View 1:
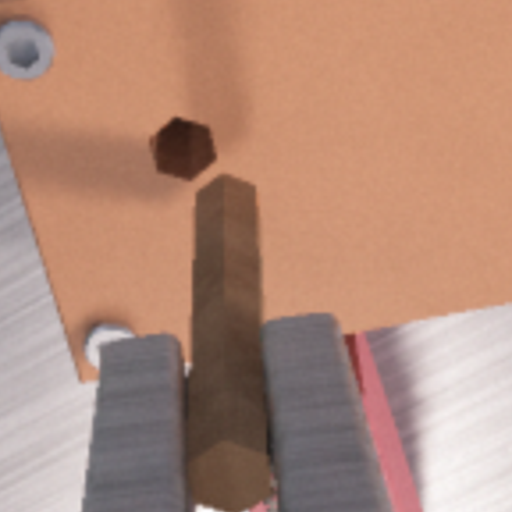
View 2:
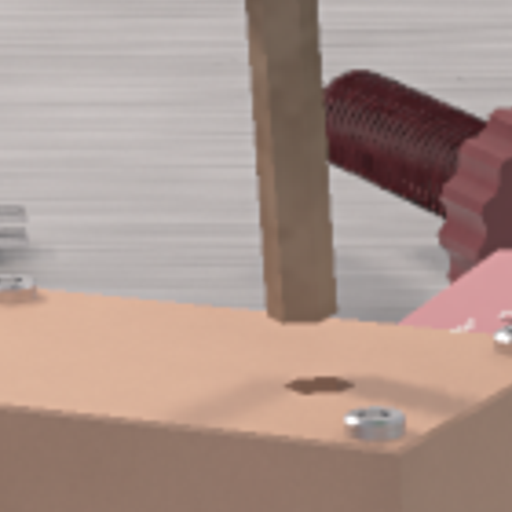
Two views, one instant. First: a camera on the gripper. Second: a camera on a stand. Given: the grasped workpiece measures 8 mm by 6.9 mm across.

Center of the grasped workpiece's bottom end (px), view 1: [227, 205]
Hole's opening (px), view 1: [183, 149]
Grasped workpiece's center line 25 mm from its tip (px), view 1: [228, 304]
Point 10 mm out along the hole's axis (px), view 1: [183, 189]
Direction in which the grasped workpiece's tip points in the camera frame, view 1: [-0.04, -0.57, 0.82]
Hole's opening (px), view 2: [319, 385]
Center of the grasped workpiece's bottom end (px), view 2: [302, 314]
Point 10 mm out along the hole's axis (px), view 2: [316, 298]
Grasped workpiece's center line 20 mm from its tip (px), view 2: [290, 143]
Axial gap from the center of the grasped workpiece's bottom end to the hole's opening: 6.8 mm
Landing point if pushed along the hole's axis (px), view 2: [304, 372]
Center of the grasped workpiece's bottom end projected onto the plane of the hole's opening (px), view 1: [226, 178]

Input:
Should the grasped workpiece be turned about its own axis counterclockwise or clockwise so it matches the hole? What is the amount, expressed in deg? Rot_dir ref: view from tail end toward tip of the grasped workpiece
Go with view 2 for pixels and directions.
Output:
4° counterclockwise

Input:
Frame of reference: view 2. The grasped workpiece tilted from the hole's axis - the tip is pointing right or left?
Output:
Right

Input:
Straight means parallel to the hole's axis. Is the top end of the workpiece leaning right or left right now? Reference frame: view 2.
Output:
Left

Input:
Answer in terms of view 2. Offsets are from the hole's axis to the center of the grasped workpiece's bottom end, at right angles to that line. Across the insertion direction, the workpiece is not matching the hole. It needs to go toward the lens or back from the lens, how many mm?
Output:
Toward the lens, 5.9 mm.

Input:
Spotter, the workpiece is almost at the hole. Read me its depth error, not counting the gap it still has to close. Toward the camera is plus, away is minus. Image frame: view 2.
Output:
-5.9 mm

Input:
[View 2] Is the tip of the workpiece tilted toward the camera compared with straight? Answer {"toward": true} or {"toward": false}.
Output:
{"toward": false}

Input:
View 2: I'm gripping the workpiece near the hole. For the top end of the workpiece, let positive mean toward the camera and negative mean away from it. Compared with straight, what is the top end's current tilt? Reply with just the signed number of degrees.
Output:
4
